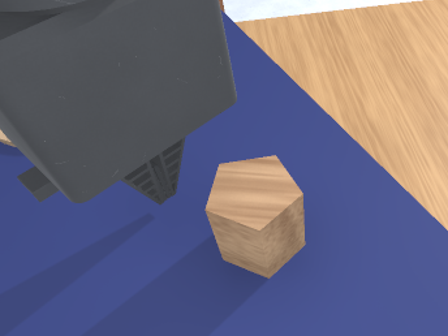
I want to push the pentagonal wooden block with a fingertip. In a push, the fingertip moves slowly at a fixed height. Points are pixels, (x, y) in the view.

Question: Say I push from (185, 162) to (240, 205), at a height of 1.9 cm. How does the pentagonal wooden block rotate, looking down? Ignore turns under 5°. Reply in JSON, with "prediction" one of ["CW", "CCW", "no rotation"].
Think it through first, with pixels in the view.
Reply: In the view, it goes mostly right.
The center of mass is at (258, 217).
The push's line passes through the center of mass.
Pushing right, through the center of mass, slides it with almost no turn.
Answer: {"prediction": "no rotation"}
